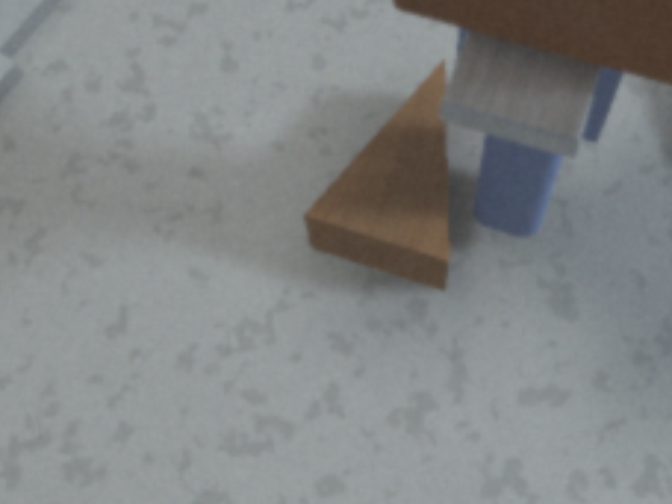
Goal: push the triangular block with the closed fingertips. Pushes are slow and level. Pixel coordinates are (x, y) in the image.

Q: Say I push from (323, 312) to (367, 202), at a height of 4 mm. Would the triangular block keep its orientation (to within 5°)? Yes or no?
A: No
